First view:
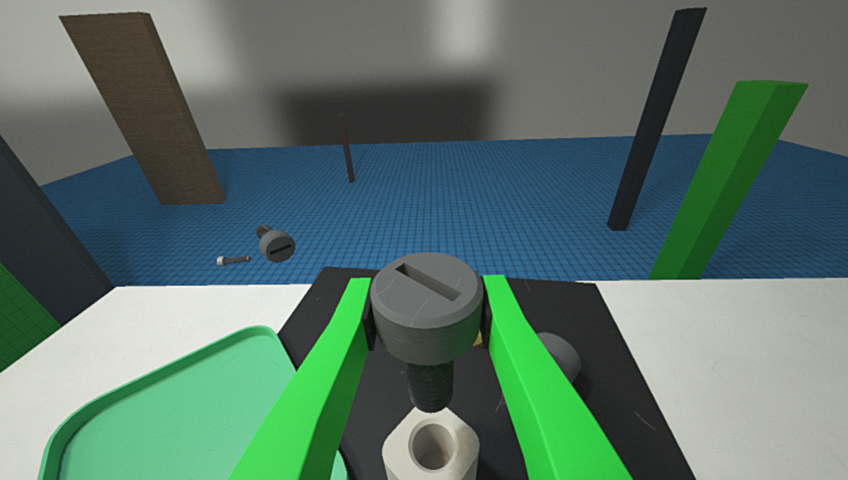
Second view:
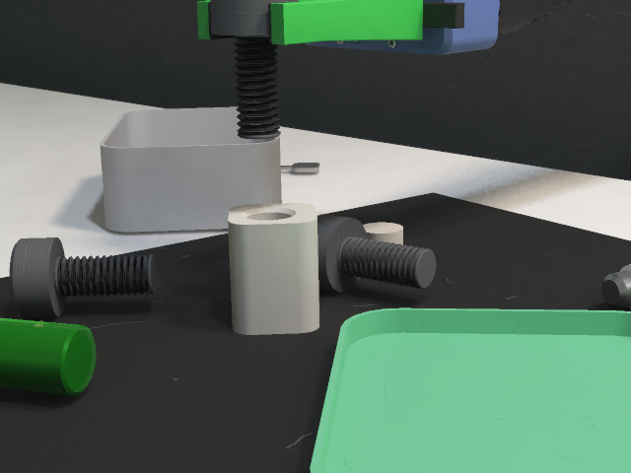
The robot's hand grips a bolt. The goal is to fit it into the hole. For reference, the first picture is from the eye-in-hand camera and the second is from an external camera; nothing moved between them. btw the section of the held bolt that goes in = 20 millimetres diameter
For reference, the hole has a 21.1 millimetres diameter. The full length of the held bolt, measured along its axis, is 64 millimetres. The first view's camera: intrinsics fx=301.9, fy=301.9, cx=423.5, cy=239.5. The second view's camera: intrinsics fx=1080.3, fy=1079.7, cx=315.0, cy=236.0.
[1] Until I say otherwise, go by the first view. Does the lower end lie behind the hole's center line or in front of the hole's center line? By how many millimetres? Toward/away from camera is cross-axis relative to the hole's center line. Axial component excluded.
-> behind, 4 mm

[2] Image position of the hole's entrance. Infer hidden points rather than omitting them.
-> [433, 443]

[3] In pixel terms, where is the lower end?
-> [430, 392]

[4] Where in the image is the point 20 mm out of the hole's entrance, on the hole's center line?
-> [432, 422]

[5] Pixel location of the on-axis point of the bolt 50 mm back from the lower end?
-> [427, 311]

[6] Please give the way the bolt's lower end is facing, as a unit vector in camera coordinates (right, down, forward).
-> [0.04, 0.85, 0.53]

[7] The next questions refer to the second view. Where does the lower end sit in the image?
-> [259, 135]

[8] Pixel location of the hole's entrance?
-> [268, 213]

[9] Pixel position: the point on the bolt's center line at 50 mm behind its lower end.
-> [255, 21]

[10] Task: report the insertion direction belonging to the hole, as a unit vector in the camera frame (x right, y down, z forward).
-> [0.02, 0.97, 0.26]

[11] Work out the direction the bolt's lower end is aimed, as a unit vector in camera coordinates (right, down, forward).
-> [0.02, 0.97, 0.26]

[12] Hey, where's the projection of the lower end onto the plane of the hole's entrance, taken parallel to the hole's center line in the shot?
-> [261, 215]

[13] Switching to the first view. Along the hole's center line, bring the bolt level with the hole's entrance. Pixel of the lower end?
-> [432, 434]
